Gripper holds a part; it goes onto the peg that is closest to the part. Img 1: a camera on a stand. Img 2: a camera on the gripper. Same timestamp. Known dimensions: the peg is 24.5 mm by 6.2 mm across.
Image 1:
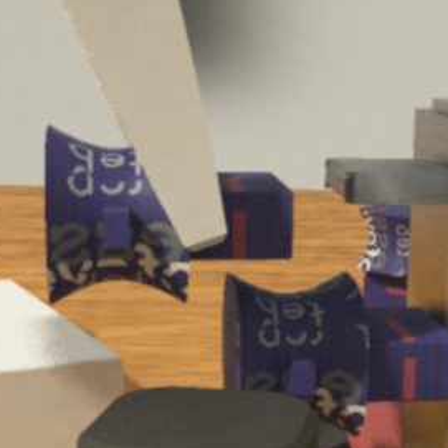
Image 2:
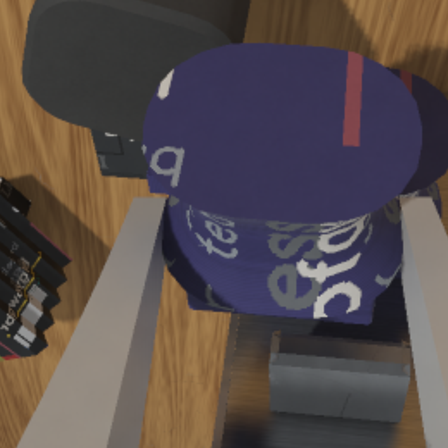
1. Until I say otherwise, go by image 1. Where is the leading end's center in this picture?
(281, 213)
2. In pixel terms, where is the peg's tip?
(334, 180)
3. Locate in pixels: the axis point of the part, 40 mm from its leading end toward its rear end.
(61, 213)
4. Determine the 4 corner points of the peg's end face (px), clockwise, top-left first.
(324, 159), (346, 172), (345, 203), (323, 187)
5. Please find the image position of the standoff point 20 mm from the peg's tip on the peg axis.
(231, 180)
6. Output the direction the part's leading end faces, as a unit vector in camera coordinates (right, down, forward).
[0.99, -0.02, 0.15]
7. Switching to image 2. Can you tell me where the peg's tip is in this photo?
(340, 350)
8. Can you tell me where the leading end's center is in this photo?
(282, 285)
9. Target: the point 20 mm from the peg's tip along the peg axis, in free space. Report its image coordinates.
(346, 290)
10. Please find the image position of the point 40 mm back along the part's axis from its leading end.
(282, 134)
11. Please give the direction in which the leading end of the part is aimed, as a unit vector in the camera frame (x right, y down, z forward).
[0.00, 0.69, 0.72]
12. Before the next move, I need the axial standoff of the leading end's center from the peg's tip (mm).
11.7 mm
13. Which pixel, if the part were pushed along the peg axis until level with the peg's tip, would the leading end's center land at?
(282, 319)
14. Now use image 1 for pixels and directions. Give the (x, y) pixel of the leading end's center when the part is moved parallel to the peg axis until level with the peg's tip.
(343, 213)
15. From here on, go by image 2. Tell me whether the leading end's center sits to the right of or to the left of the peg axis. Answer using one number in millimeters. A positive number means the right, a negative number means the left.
-10.4
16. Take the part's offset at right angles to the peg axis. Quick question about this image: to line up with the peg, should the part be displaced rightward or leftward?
It should be displaced rightward.
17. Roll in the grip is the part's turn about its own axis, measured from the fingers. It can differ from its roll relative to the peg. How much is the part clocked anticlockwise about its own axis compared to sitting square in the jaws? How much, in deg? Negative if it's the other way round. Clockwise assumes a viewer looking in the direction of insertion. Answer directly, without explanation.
-5
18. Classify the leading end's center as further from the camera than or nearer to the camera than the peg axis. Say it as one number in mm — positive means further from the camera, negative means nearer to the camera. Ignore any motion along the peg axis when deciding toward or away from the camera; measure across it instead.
5.2
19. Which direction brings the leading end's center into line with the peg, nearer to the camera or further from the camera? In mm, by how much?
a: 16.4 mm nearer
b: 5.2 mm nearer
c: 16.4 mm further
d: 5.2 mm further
b
